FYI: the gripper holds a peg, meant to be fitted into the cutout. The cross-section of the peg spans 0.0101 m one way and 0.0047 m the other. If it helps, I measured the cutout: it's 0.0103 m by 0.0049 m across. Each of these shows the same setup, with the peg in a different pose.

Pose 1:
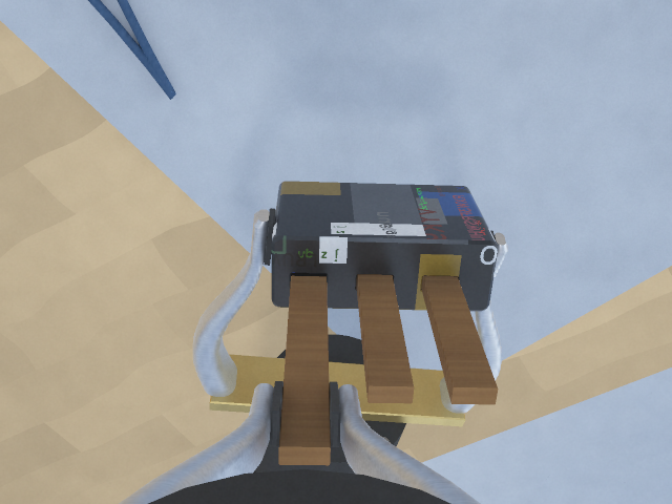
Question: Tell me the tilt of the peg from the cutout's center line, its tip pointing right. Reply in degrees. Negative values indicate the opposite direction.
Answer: 0
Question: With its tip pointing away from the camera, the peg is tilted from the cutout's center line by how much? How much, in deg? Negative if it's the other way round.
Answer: 0
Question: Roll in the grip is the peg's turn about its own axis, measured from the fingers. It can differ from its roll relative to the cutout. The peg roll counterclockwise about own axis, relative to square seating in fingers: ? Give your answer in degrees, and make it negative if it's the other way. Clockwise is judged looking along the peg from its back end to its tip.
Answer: 0
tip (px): [308, 283]

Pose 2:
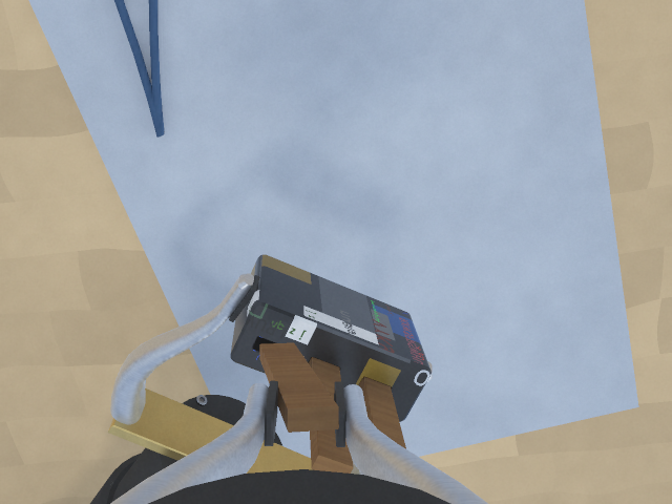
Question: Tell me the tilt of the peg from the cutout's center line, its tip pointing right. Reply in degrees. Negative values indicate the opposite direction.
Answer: -6
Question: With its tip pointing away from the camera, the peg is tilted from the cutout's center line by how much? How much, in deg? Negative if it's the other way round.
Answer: +18
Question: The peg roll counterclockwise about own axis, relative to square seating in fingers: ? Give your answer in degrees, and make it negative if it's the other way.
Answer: +2
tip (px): [277, 351]
